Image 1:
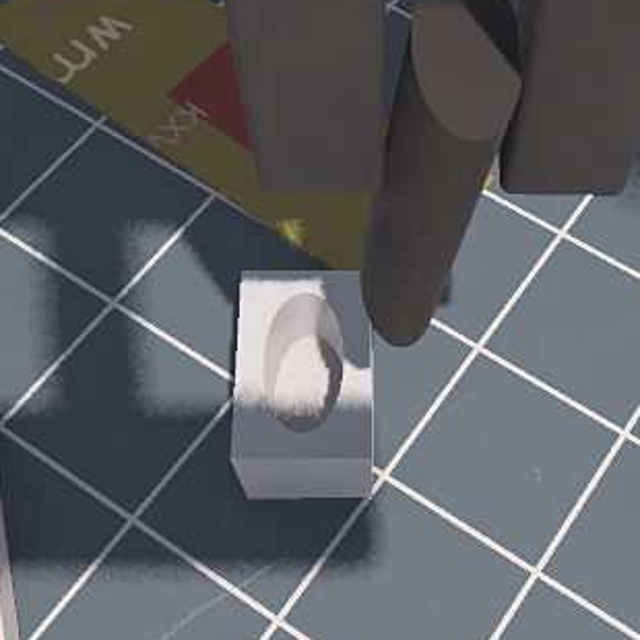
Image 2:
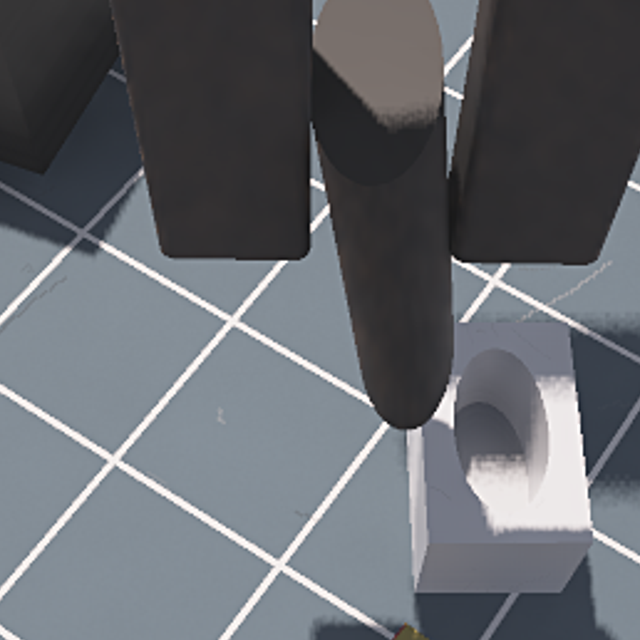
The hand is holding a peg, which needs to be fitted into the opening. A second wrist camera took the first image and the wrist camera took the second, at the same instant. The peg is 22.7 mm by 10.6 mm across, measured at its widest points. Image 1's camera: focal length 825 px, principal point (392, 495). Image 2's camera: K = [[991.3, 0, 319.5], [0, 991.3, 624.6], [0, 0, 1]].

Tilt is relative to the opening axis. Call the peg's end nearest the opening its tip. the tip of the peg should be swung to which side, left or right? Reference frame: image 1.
right
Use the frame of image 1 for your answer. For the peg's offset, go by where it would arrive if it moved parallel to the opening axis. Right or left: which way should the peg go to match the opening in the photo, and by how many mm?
Left, 14.5 mm
